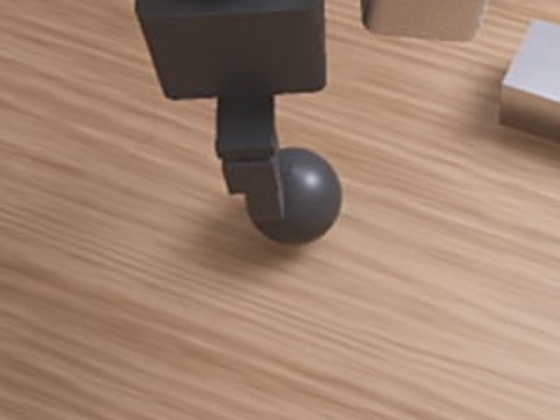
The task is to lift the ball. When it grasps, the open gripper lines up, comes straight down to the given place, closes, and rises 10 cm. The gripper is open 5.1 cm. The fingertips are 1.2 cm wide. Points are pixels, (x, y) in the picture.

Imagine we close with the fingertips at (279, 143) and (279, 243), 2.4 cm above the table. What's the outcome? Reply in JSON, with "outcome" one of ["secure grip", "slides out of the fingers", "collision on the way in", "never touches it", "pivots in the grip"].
{"outcome": "secure grip"}
